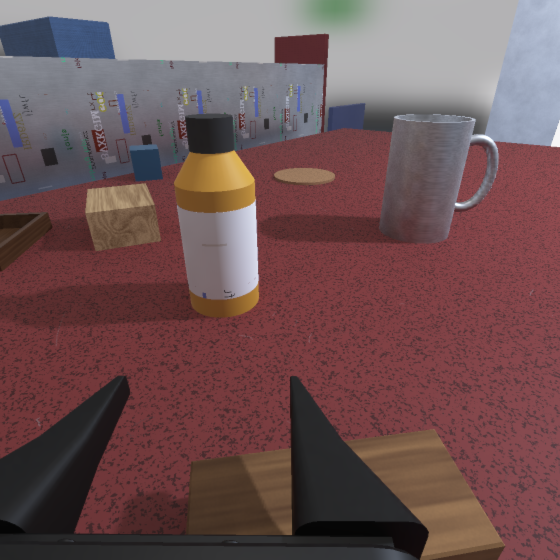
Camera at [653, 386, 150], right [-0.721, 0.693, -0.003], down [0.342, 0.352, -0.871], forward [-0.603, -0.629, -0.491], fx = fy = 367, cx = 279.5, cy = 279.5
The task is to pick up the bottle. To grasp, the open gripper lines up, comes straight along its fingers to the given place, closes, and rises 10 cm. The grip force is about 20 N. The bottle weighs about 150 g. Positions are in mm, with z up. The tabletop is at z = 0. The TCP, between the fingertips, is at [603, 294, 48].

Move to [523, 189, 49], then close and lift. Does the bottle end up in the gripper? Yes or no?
Yes

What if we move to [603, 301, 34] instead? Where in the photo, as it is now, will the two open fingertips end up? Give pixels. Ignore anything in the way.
[143, 420] and [302, 421]

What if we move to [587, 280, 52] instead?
[148, 340] and [292, 341]

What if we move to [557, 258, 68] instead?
[178, 266] and [303, 267]
